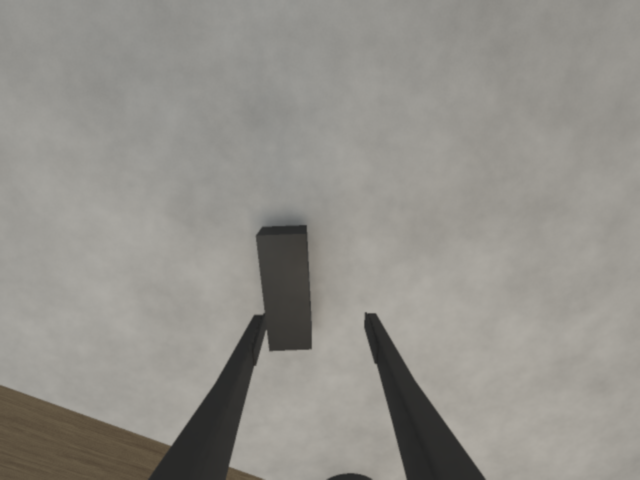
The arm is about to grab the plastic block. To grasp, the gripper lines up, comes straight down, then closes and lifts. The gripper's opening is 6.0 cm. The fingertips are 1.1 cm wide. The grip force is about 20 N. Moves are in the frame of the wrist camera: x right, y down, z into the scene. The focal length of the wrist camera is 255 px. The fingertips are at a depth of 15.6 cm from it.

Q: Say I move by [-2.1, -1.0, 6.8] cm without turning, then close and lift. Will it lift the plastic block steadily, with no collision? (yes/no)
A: yes

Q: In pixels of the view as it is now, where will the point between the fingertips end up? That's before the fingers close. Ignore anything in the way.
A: [293, 284]

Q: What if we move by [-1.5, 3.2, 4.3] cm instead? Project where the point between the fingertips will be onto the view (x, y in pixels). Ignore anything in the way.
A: [297, 344]

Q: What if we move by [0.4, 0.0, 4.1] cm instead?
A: [322, 303]

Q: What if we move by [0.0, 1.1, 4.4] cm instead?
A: [316, 316]

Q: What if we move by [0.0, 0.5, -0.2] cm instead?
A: [315, 329]

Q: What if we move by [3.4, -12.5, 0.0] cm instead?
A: [371, 116]

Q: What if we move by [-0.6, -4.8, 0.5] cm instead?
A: [305, 240]

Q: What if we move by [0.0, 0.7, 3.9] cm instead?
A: [316, 313]

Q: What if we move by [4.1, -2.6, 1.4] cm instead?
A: [377, 273]
